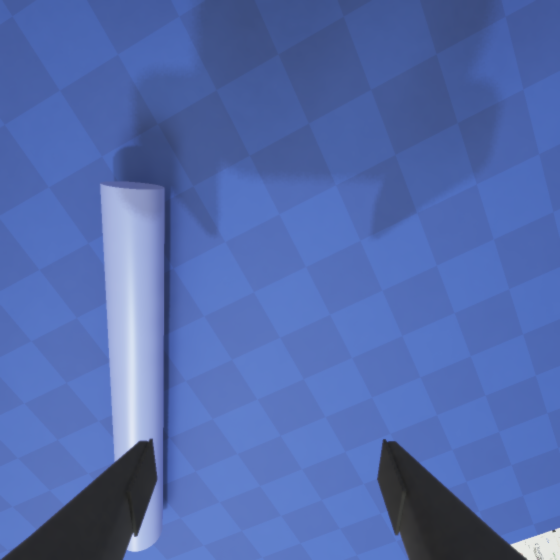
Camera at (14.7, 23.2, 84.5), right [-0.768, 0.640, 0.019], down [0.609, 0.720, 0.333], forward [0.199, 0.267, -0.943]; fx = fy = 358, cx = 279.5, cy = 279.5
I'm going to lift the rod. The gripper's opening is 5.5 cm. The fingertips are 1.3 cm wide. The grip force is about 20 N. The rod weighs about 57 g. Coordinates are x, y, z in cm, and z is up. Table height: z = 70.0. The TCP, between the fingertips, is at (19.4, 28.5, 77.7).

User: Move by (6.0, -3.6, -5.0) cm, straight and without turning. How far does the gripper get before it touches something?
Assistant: All the way
